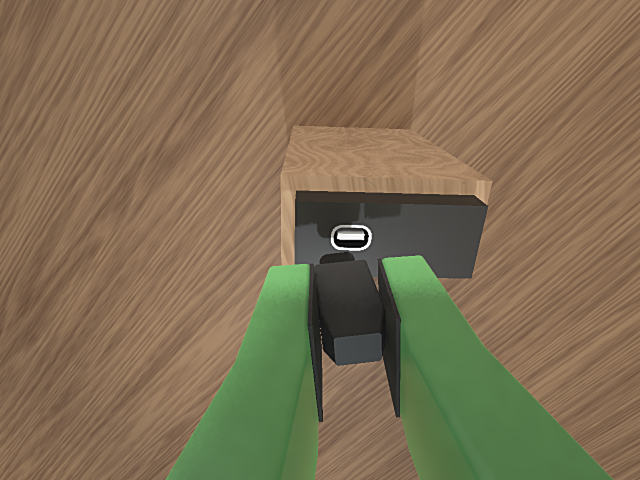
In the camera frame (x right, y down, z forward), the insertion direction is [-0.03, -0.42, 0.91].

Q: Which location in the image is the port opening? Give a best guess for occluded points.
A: (351, 237)
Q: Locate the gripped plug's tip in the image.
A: (337, 262)
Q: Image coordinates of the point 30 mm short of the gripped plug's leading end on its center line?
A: (353, 329)
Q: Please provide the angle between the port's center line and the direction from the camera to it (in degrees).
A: 25°
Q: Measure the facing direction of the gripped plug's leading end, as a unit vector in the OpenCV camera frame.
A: [-0.07, -0.42, 0.90]
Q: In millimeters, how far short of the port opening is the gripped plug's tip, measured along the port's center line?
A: 8.7 mm
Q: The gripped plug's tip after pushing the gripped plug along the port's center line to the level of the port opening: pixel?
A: (335, 248)
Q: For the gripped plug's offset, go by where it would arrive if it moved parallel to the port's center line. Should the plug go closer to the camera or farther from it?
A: Closer
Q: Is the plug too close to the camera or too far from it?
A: Too far
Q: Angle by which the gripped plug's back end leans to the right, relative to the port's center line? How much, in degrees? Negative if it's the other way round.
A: 3
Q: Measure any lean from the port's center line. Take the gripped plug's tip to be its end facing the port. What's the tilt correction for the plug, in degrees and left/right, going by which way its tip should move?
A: 3° right
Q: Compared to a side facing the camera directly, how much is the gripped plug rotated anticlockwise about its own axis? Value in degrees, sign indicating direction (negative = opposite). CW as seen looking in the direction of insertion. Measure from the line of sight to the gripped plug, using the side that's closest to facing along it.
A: -8
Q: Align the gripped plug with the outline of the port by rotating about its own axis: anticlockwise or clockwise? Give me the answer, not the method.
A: clockwise
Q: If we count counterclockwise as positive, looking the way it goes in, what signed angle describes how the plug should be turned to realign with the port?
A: -7°
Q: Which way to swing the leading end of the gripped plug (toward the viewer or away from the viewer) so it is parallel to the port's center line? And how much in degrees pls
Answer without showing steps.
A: away, 1°
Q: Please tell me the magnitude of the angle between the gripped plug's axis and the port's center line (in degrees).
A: 3°
